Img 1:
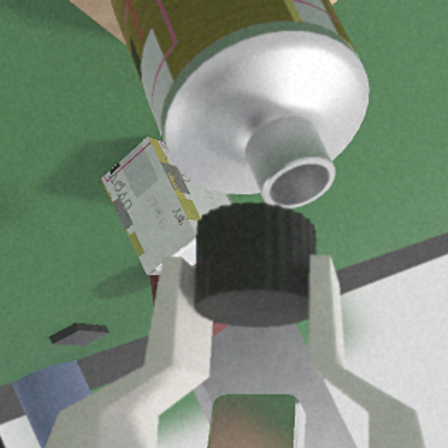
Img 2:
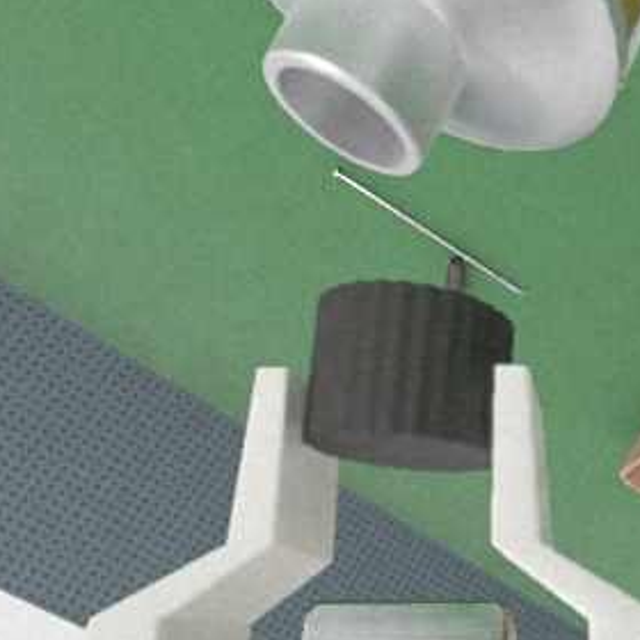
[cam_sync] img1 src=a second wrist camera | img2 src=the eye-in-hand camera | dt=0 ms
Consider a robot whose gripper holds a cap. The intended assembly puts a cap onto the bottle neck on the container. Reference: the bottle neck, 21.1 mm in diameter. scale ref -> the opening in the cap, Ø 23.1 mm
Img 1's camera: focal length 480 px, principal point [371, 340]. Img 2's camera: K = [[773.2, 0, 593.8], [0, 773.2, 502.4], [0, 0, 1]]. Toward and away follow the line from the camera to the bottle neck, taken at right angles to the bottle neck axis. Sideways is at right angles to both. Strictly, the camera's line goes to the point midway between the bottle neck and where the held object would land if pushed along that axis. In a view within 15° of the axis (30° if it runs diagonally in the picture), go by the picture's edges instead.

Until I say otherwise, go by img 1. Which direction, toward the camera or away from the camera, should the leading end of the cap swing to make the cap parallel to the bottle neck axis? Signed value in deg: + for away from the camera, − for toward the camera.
-1

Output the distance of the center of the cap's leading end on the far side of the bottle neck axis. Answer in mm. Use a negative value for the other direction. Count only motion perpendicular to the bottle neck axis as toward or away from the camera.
-14.7

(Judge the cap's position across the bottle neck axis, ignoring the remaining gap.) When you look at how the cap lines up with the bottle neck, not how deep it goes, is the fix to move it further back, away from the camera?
Yes

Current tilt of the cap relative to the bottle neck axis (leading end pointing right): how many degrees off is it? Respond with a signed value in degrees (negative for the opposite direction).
20

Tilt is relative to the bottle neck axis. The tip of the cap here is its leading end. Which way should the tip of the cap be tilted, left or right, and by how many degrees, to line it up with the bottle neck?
Left, 20 degrees

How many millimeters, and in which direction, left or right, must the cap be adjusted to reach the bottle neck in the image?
14.3 mm, right

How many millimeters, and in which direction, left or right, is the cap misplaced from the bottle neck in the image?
14.3 mm, left
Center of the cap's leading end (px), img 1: [257, 232]
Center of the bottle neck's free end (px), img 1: [300, 185]
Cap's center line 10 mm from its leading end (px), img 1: [258, 272]
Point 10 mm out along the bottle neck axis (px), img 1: [313, 216]
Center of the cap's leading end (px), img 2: [418, 320]
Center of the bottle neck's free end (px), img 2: [343, 120]
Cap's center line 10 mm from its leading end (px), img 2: [411, 389]
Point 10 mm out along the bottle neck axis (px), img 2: [307, 188]
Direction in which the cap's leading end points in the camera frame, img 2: [0.06, -0.99, 0.14]
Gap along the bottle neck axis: 16.1 mm
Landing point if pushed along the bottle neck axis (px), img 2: [467, 221]
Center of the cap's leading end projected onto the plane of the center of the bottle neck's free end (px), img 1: [234, 175]
